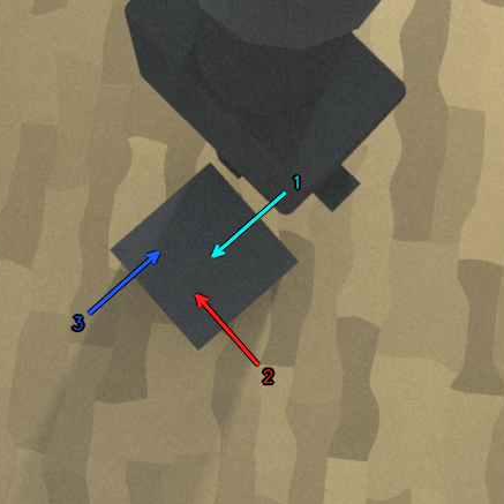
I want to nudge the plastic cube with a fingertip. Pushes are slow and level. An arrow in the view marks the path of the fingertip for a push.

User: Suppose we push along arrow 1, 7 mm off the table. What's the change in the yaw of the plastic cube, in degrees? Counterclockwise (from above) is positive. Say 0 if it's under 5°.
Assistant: 0
